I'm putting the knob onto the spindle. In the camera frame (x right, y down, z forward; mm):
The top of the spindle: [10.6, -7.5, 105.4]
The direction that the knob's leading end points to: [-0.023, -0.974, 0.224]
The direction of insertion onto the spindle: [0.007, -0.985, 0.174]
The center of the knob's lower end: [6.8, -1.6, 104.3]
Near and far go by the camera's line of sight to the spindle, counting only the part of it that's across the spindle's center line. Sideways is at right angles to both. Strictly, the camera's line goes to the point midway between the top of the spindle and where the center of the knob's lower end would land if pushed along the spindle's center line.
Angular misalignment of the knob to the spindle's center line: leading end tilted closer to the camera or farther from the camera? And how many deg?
3 degrees farther
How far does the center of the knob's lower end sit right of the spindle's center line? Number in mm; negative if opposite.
-3.8
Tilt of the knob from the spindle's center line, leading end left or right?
left
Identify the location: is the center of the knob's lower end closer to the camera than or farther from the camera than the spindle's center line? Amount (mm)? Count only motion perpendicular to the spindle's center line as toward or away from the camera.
0.4 mm closer
